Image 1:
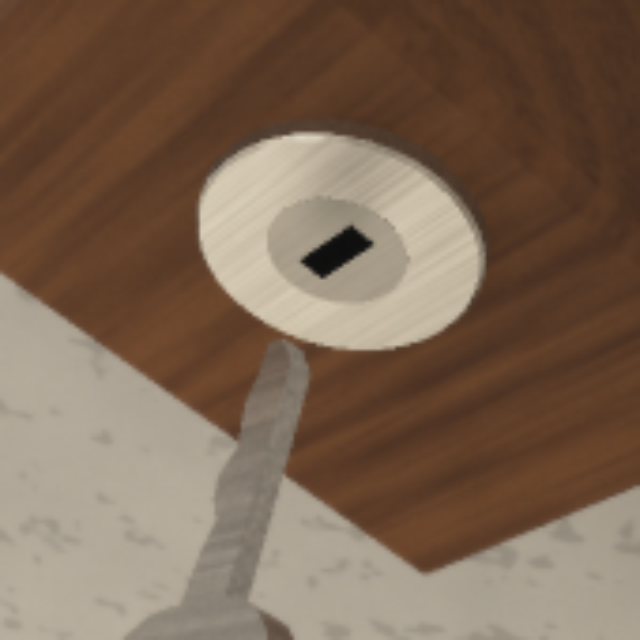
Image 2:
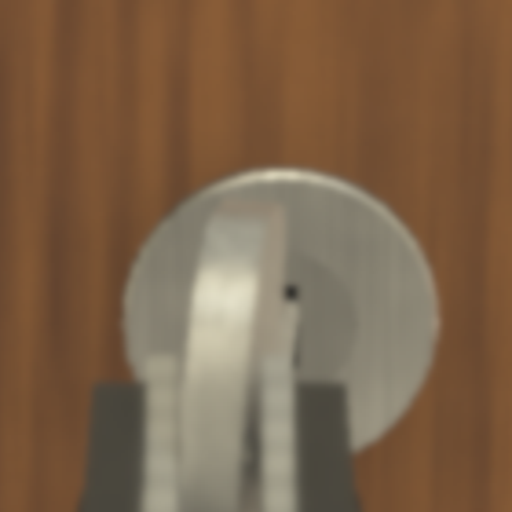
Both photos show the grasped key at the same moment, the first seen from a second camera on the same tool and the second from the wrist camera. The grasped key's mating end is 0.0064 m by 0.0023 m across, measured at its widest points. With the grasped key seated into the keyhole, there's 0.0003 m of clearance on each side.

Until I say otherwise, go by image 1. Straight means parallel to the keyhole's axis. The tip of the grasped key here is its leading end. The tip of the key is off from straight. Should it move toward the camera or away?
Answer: away

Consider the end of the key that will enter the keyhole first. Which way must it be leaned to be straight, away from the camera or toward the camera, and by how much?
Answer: Away from the camera, 11°

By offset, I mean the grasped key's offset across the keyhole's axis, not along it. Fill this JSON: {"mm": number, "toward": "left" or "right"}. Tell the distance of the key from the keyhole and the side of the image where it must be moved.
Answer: {"mm": 2, "toward": "right"}

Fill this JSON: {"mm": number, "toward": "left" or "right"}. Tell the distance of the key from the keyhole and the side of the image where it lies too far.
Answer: {"mm": 2, "toward": "left"}

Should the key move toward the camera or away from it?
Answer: toward

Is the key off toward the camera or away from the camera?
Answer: away from the camera

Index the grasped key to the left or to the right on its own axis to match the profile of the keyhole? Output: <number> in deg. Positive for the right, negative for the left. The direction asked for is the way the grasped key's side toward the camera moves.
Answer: -3

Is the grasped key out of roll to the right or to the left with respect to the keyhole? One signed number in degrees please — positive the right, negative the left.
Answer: 3
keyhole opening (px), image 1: [336, 252]
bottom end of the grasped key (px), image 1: [285, 346]
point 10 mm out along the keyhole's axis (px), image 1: [310, 338]
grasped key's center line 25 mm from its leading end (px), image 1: [209, 613]
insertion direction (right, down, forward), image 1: [0.27, -0.81, 0.51]
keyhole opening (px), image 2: [280, 325]
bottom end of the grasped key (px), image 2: [283, 313]
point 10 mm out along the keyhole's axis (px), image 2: [285, 367]
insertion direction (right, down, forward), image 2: [-0.01, -0.24, 0.97]
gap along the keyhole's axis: 9 mm
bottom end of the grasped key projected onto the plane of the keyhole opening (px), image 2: [279, 279]
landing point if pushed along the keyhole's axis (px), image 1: [308, 272]

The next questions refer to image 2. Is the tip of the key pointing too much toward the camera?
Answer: No

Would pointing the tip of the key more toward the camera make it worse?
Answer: No
